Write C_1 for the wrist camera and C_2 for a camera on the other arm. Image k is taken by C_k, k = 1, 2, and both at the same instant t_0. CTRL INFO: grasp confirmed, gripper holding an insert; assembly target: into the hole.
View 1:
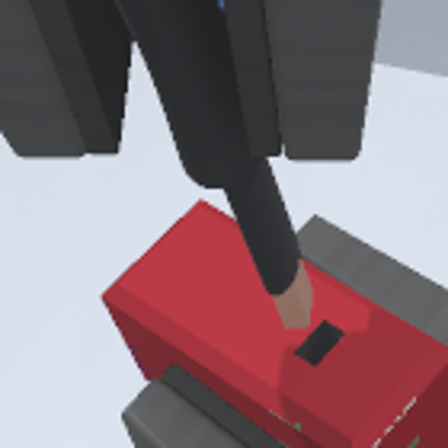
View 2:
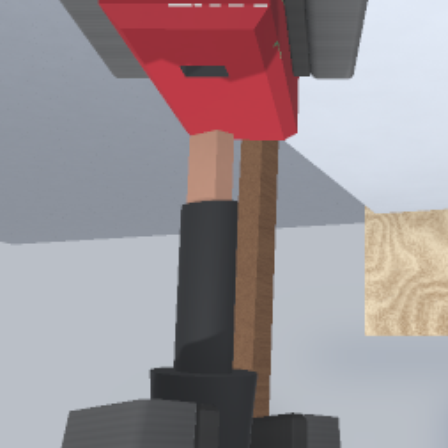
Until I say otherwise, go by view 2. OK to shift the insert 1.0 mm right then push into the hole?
No. That move goes the wrong way. Tilt the insert's back end 5° to the near side, pivoting on its tip. Turn it 37° clockwise, as seen from its back end. Shift the insert 1.0 mm left. Then push it straight in.

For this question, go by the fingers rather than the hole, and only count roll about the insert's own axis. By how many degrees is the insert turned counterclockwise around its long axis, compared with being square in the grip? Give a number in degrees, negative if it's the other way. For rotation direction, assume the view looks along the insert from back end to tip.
-1
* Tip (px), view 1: x=299, y=310
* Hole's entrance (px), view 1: x=319, y=342
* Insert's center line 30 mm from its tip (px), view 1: x=180, y=7
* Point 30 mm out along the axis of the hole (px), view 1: x=245, y=85
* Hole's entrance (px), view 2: x=204, y=71
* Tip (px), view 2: x=211, y=134
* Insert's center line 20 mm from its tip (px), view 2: x=202, y=369
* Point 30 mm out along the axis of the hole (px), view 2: x=181, y=423
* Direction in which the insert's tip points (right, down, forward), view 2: [0.00, -0.98, 0.18]
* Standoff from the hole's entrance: 6.0 mm
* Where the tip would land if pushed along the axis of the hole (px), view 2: x=215, y=71
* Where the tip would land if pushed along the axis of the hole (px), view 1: x=311, y=351
